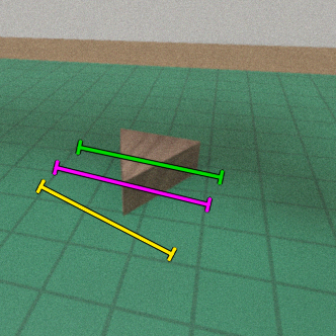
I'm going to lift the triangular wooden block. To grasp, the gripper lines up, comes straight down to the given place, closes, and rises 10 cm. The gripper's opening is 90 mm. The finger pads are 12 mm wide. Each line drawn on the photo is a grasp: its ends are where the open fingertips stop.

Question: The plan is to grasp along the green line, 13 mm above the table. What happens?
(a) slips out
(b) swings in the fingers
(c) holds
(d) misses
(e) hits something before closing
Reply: c
